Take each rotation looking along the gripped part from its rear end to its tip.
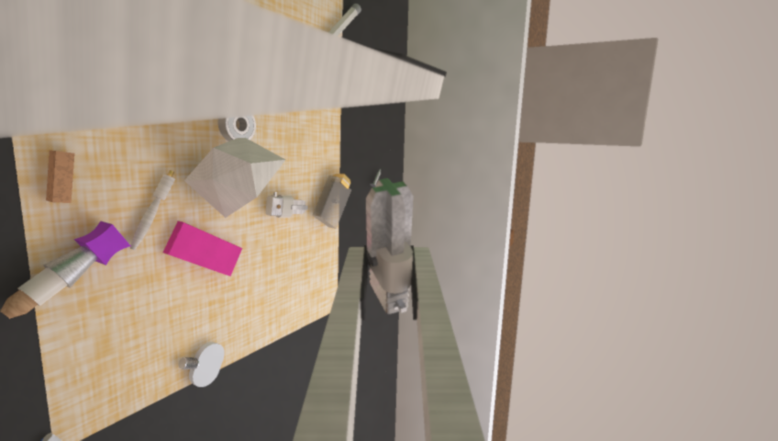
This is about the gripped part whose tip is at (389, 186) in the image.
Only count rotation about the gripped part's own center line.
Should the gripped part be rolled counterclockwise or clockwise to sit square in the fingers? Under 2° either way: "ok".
Counterclockwise
